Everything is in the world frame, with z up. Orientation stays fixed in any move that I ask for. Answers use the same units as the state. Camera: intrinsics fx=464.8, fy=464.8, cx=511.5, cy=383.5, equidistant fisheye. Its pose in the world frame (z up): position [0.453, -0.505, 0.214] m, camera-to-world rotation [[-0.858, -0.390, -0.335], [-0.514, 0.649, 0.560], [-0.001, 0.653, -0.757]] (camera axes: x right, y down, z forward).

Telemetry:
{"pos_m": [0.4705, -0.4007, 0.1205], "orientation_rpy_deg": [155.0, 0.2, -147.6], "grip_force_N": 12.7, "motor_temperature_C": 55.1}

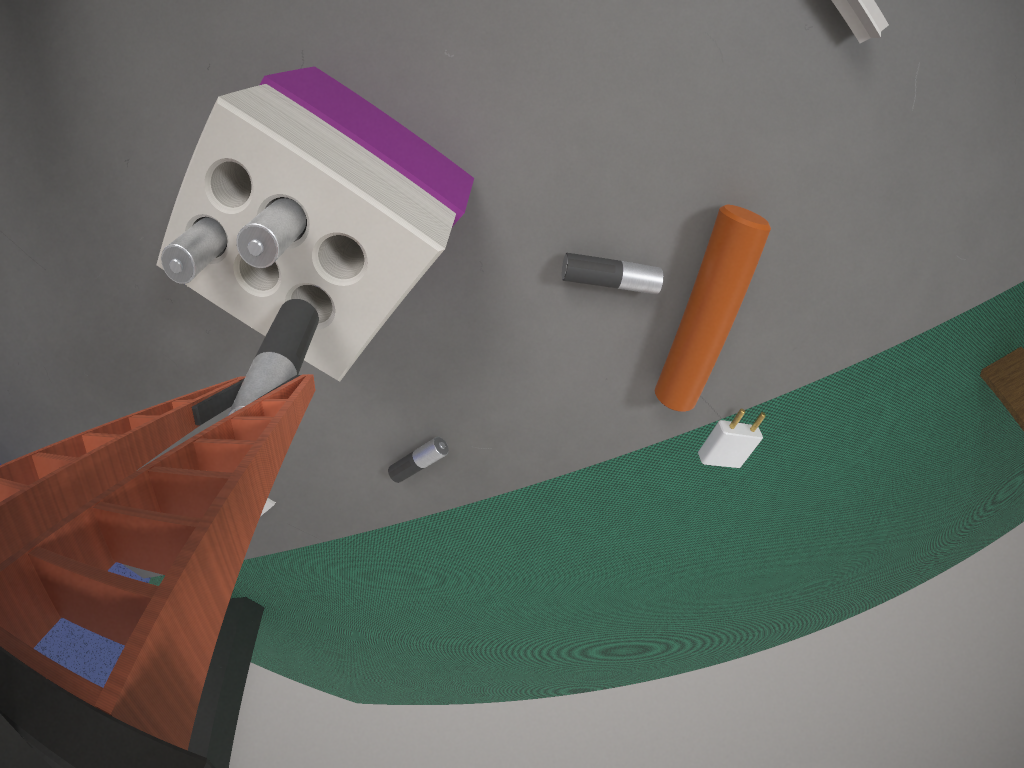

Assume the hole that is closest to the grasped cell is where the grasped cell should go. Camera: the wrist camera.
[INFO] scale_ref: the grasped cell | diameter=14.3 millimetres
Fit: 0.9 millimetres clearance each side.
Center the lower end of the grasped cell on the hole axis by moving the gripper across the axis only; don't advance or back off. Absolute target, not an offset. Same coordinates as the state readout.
[0.4691, -0.4006, 0.1205]
